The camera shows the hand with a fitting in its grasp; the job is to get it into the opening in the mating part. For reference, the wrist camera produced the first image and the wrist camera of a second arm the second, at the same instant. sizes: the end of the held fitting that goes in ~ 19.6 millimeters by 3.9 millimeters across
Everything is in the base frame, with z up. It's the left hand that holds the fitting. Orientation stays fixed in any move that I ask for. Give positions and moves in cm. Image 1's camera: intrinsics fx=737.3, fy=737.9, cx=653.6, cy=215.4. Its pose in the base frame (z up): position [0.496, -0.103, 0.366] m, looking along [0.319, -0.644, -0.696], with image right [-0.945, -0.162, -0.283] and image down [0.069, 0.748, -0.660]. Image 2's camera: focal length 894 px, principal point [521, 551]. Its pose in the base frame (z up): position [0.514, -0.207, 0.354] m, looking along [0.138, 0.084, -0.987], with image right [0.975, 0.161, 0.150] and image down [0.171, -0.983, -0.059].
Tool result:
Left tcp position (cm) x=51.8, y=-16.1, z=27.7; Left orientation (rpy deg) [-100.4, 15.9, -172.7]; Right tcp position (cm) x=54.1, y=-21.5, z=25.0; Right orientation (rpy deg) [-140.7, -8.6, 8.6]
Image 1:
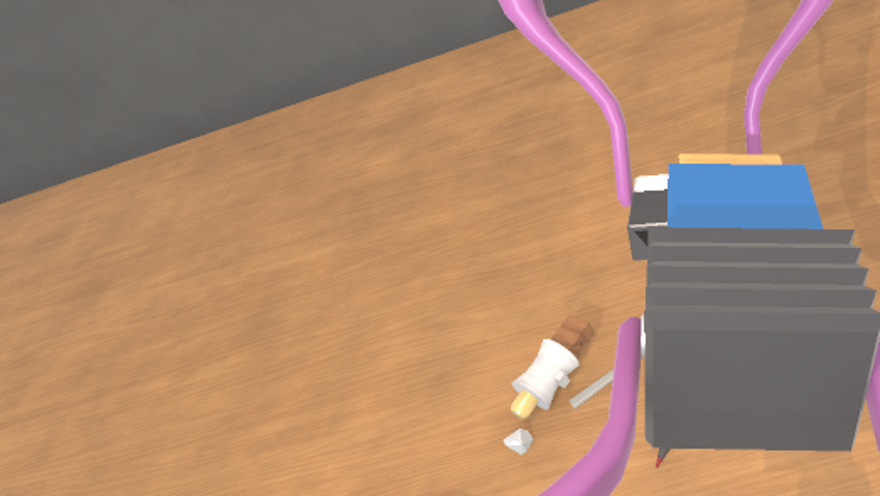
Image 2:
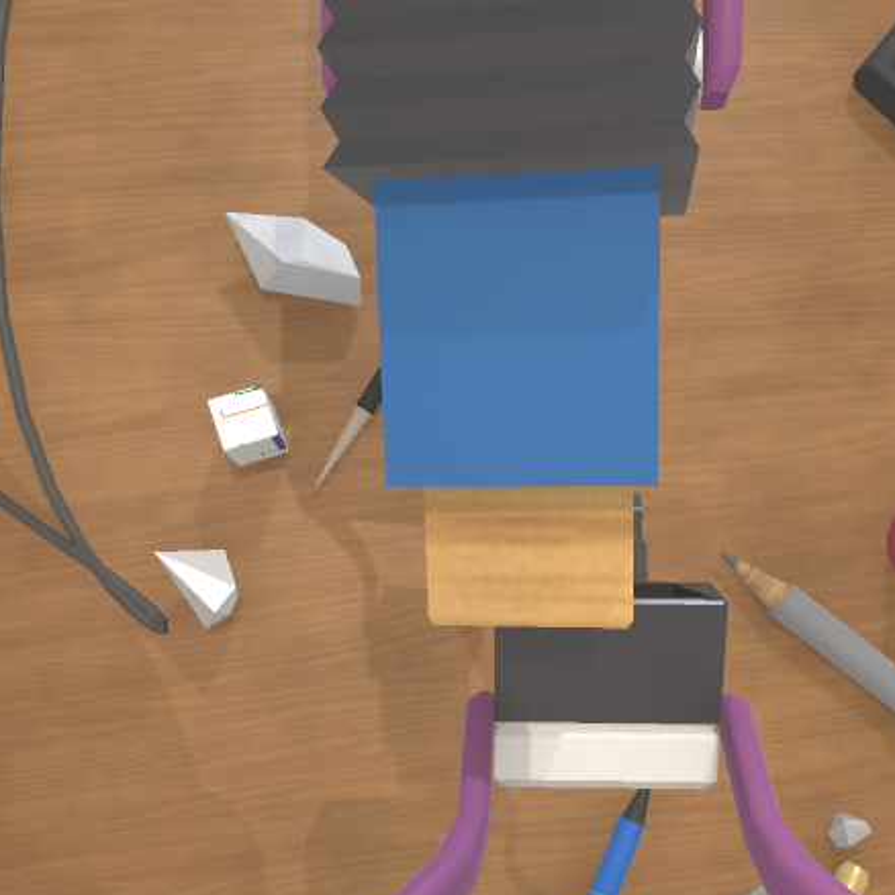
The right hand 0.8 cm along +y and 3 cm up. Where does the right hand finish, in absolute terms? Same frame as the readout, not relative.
x=54.1, y=-20.7, z=28.0
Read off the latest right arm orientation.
[-140.7, -8.6, 8.6]
